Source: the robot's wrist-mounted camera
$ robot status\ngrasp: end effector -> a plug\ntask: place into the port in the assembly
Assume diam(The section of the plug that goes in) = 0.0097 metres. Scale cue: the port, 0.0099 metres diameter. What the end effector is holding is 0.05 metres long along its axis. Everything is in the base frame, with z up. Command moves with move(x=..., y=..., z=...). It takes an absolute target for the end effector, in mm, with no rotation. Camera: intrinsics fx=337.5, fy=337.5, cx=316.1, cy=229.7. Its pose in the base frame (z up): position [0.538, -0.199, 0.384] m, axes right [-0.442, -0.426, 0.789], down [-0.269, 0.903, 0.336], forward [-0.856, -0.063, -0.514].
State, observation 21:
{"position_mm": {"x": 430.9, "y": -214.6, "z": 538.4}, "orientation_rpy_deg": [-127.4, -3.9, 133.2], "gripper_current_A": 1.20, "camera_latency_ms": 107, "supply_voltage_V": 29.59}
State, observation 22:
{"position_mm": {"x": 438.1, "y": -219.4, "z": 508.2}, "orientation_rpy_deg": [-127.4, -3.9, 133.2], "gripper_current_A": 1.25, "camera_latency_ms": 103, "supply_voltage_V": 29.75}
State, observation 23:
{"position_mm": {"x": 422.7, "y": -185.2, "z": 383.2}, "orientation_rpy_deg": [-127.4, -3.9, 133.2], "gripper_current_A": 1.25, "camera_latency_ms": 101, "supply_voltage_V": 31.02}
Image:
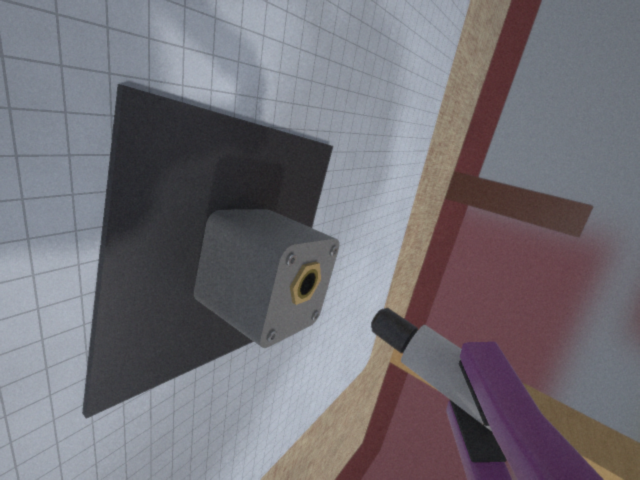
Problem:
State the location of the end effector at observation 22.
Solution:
{"x": 438.1, "y": -219.4, "z": 508.2}
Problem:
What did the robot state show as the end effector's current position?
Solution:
{"x": 422.7, "y": -185.2, "z": 383.2}
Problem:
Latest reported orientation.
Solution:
[-127.4, -3.9, 133.2]
